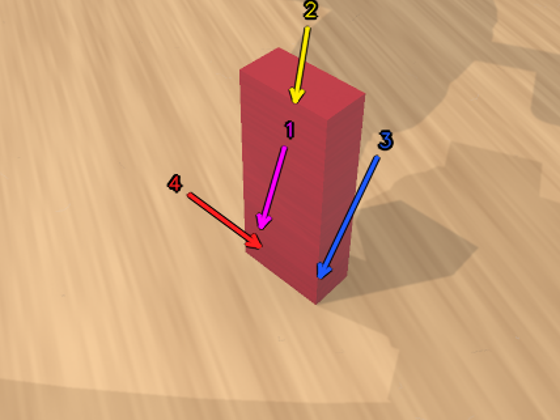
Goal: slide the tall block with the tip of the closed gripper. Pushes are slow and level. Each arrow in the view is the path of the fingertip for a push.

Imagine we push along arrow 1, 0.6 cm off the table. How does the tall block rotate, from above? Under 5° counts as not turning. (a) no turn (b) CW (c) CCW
c
